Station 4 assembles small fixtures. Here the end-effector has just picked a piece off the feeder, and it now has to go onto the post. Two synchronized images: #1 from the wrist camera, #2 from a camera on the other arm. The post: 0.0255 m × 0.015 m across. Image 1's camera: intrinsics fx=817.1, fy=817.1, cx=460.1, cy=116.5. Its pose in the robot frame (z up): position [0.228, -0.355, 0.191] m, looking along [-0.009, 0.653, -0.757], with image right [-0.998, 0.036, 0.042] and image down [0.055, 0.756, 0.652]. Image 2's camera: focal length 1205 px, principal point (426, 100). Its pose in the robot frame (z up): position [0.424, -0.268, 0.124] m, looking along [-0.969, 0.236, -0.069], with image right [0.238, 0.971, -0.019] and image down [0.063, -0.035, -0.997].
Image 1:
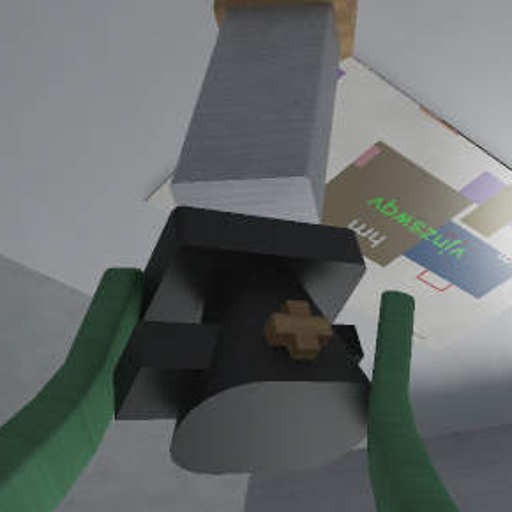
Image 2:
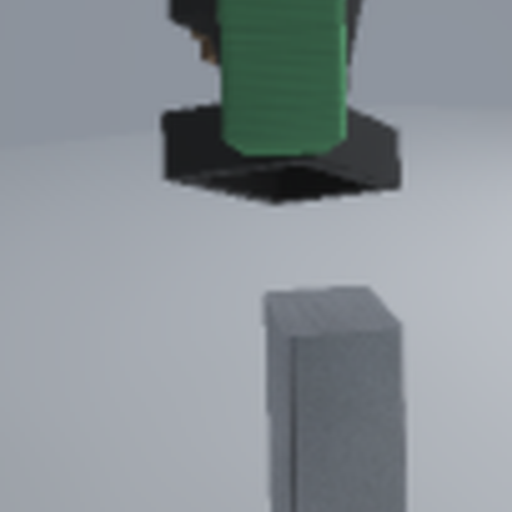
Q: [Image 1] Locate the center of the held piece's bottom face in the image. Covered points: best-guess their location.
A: (248, 261)
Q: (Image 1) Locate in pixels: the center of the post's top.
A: (246, 208)
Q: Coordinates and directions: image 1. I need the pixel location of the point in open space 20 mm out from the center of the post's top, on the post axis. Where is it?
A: (228, 295)
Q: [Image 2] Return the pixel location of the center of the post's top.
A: (329, 308)
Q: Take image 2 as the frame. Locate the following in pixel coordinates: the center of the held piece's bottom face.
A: (290, 184)
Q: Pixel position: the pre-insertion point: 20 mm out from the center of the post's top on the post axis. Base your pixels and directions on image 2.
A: (325, 159)
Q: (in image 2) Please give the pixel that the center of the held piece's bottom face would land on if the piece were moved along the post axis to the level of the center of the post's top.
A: (293, 305)
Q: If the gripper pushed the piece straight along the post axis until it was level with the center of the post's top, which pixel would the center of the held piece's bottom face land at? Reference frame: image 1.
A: (261, 191)
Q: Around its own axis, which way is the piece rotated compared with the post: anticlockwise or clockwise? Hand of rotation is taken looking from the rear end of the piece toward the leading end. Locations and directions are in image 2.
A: Clockwise
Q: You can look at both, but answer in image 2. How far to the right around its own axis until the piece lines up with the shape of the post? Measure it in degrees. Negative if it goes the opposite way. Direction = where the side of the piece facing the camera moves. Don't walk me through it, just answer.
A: +33
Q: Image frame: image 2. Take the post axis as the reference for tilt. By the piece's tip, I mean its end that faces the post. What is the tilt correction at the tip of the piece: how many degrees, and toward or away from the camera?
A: 17° away from the camera
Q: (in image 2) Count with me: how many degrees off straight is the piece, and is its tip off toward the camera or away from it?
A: 17 degrees, toward the camera.
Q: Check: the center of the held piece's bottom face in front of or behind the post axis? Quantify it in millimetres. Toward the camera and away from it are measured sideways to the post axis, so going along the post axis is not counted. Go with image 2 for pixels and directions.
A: 3.0 mm behind
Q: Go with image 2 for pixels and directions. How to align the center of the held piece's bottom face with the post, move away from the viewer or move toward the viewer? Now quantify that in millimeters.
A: 3.0 mm toward
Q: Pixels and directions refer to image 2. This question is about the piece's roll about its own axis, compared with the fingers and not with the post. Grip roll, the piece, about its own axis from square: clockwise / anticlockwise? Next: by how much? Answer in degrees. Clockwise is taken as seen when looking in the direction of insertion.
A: 23° clockwise
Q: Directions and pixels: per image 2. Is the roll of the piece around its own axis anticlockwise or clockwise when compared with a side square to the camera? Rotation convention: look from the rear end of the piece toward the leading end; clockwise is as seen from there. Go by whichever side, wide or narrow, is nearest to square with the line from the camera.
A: Clockwise
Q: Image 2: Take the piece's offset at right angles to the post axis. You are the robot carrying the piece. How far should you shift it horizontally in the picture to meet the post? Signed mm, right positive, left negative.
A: +4.7 mm
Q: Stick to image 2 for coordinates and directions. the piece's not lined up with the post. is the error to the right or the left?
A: to the left
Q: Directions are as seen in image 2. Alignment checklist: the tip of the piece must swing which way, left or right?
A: left
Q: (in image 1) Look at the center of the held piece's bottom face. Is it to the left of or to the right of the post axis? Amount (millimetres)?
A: 2.0 mm right
